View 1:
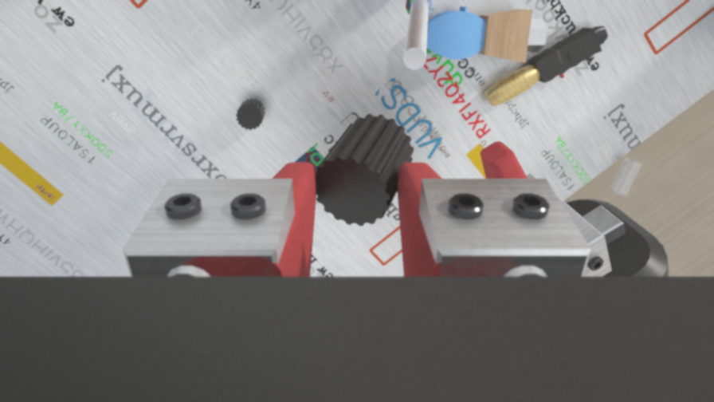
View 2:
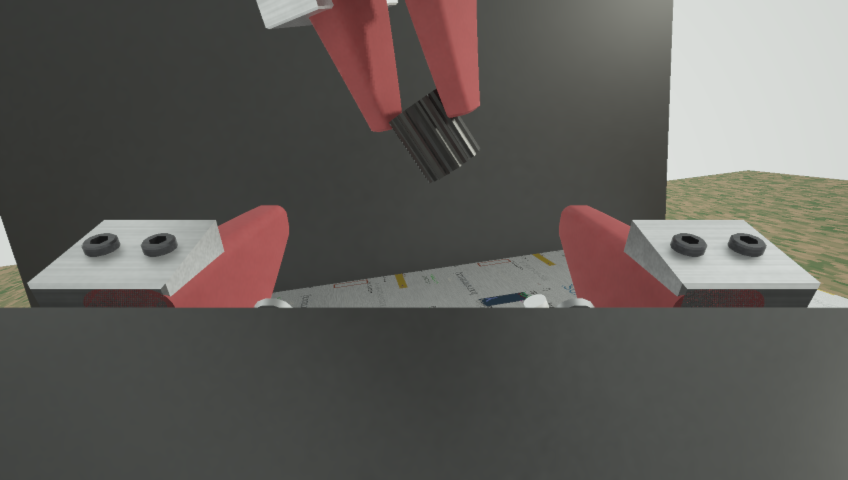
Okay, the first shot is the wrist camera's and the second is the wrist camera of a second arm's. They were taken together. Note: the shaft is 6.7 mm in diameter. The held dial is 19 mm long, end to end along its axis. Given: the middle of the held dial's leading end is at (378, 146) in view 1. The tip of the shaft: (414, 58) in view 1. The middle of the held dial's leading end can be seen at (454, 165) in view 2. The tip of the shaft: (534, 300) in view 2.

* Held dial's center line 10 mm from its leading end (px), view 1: (364, 169)
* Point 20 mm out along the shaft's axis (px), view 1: (412, 84)
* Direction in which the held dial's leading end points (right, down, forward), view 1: [0.33, -0.56, 0.76]
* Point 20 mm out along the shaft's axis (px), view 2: (513, 243)
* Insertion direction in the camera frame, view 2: [0.39, 0.86, 0.33]
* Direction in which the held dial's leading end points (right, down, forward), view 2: [0.56, 0.80, 0.22]
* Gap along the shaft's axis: 47.6 mm
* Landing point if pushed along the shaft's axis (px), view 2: (511, 309)
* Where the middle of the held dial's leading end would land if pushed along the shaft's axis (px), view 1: (392, 70)
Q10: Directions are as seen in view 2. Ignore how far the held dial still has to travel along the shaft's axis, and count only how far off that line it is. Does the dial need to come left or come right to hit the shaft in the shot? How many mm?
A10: Right, 7.4 mm
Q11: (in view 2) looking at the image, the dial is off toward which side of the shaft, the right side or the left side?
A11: the left side
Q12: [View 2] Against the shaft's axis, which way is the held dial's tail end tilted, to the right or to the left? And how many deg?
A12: 11° left
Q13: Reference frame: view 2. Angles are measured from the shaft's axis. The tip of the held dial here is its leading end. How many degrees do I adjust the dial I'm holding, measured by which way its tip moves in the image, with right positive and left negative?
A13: -11°
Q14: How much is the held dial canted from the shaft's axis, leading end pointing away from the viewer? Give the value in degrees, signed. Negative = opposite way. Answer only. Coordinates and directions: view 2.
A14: -5
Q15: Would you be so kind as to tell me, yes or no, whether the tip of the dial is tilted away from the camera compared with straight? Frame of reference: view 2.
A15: No
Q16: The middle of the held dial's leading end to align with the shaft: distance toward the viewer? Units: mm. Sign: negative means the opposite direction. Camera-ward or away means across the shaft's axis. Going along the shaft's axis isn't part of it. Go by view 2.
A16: -0.4
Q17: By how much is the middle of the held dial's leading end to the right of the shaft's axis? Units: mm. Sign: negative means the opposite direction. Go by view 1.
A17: -6.0
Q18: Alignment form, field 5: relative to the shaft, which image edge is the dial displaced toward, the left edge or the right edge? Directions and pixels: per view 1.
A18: Left edge
